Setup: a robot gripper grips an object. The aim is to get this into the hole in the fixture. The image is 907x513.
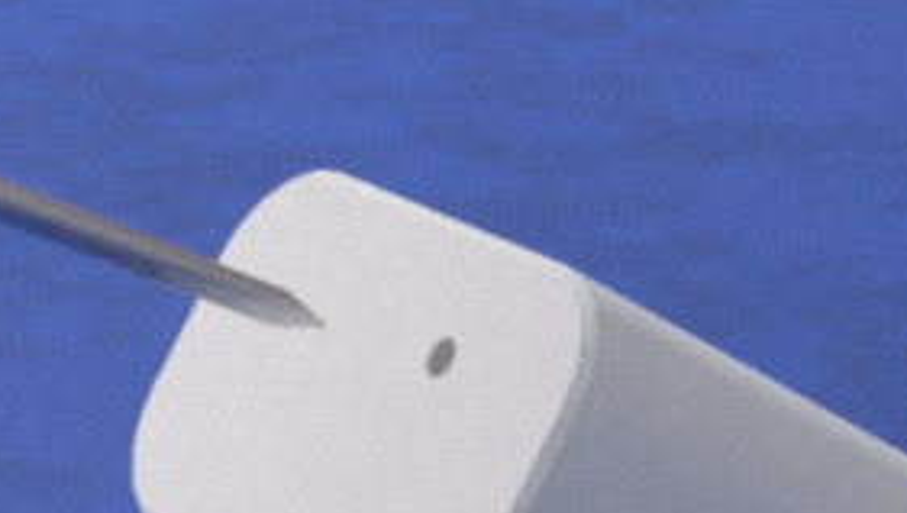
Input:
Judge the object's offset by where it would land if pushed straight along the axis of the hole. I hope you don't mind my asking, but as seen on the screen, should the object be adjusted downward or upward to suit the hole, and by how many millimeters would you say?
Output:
Upward, 2.3 mm
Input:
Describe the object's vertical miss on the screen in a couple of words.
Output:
Too far down
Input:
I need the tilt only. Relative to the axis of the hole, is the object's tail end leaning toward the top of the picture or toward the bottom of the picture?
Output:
Down
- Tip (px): x=324, y=325
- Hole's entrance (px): x=441, y=357
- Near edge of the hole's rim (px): x=451, y=363
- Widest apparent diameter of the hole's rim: 43 px
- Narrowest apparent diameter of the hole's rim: 24 px
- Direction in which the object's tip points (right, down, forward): [0.73, 0.31, 0.61]
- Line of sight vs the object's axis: 57.5 degrees
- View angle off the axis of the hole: 56.6 degrees
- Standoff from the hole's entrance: 12.2 mm
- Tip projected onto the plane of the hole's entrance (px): x=428, y=380
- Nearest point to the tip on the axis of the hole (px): x=337, y=302
